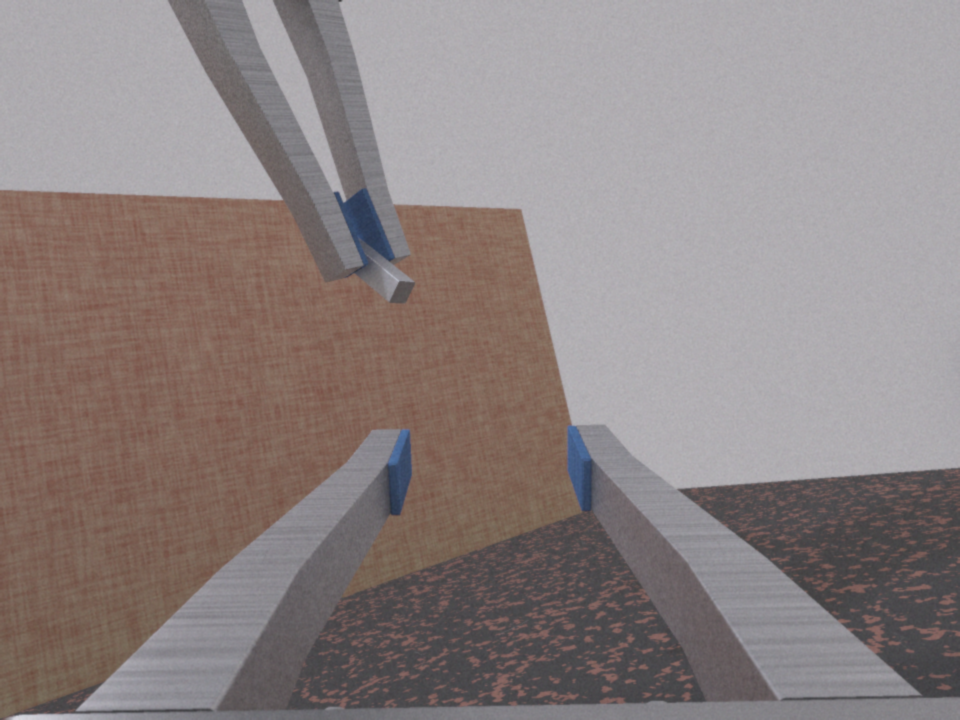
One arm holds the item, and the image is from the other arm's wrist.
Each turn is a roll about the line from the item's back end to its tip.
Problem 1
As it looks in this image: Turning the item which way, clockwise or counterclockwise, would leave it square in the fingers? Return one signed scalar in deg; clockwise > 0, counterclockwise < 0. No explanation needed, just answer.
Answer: -15

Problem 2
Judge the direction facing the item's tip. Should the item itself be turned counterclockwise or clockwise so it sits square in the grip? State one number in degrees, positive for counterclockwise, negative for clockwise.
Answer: 15

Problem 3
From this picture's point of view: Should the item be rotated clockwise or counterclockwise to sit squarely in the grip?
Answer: counterclockwise

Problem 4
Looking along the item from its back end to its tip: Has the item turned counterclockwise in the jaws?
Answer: yes
